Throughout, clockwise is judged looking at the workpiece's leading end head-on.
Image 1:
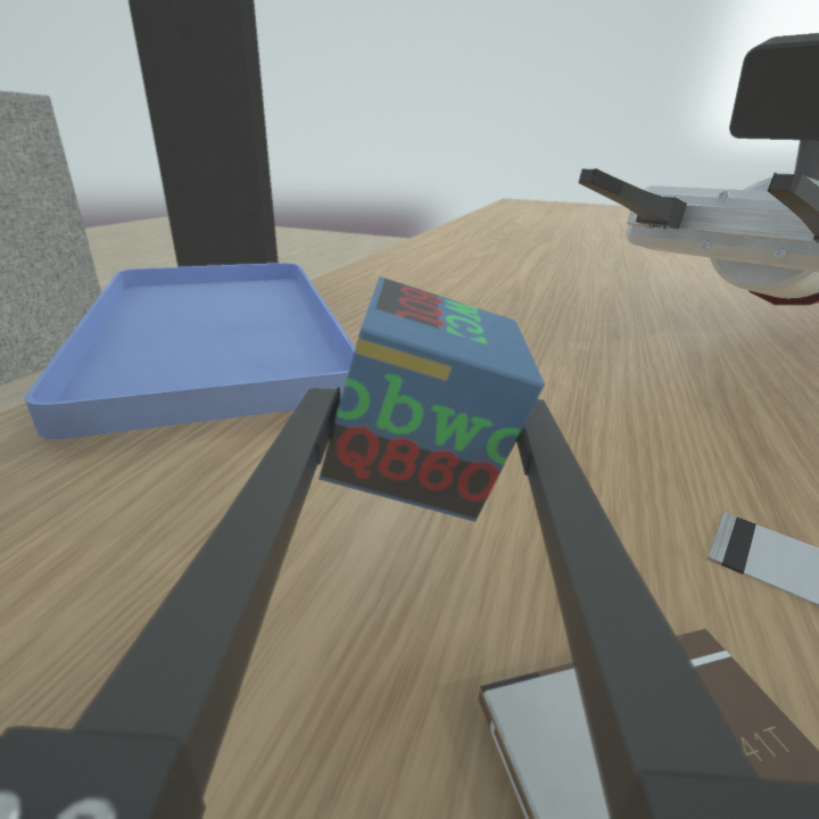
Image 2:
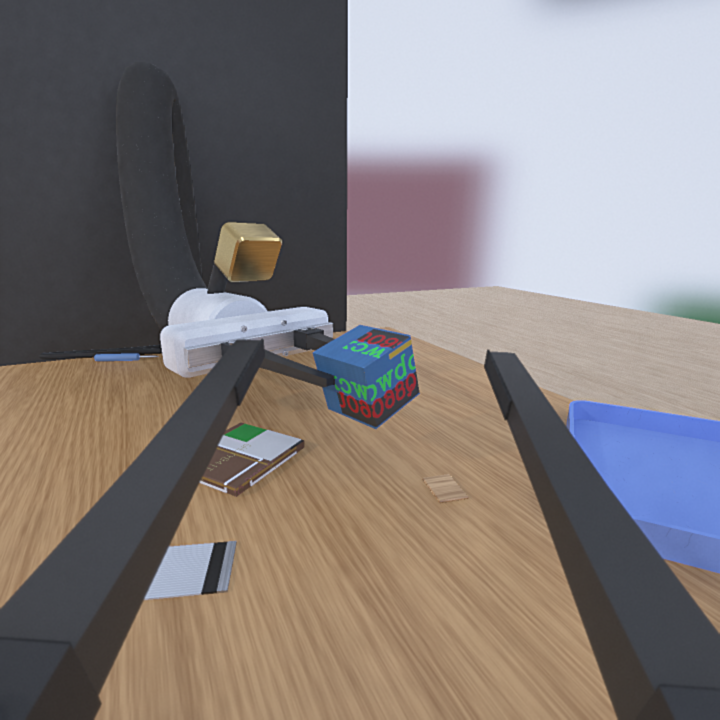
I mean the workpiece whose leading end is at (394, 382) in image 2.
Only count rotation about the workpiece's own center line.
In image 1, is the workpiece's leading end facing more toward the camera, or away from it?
away
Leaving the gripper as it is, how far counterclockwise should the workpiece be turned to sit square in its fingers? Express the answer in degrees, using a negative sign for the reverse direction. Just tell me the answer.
-16
